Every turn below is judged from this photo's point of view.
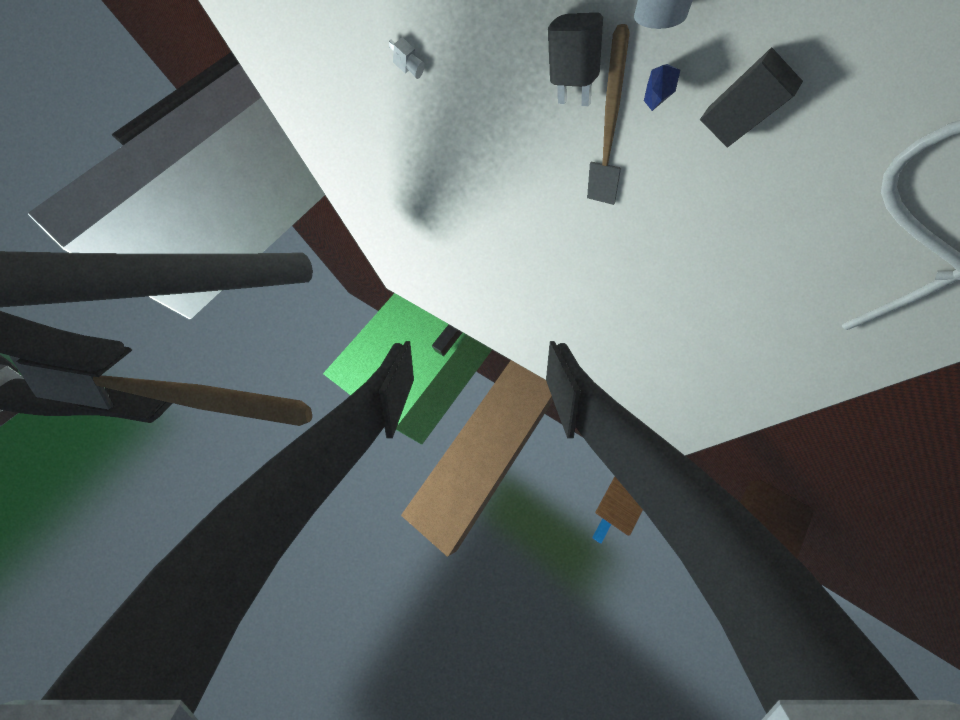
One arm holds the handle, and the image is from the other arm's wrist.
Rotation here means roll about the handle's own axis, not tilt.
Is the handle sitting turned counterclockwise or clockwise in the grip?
Clockwise
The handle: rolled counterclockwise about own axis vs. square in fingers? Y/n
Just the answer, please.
No
